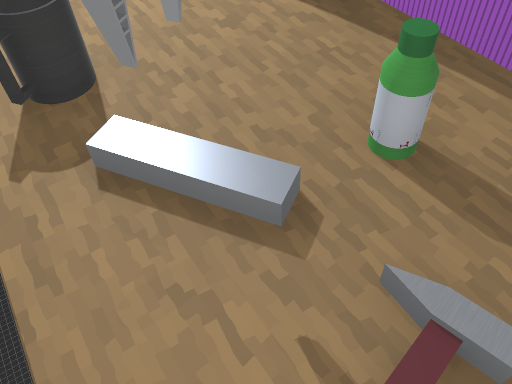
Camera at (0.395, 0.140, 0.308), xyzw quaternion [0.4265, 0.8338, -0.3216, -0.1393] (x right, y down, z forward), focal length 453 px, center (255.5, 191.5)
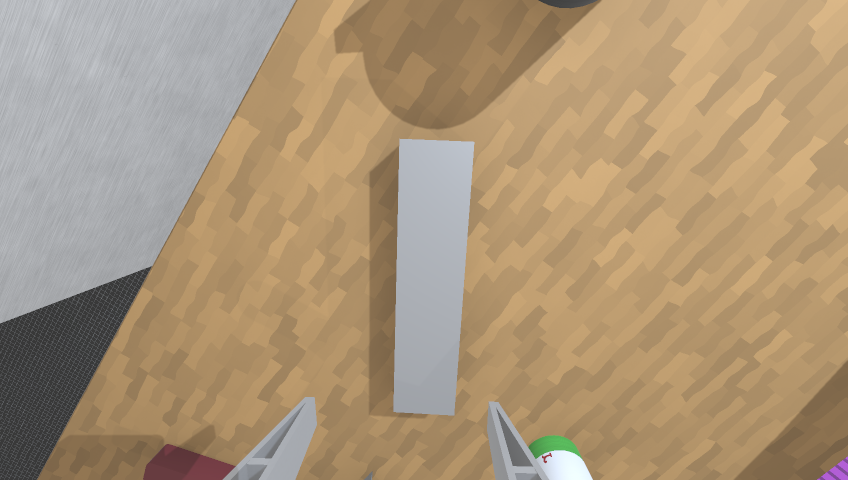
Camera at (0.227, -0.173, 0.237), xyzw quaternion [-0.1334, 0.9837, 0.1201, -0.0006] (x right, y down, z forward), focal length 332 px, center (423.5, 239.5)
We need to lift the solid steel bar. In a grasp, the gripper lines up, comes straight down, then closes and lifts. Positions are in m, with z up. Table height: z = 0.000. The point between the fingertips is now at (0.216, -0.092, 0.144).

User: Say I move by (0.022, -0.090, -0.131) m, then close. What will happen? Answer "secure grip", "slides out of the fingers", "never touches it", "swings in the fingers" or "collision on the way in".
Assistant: collision on the way in

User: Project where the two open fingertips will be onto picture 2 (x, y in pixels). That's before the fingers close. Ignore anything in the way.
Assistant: (379, 142) and (466, 142)

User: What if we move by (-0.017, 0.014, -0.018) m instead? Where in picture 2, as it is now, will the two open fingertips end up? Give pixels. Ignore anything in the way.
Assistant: (365, 416) and (510, 420)

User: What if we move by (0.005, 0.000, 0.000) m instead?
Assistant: (300, 407) and (472, 411)

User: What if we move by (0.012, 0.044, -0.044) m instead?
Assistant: (306, 411) and (422, 415)
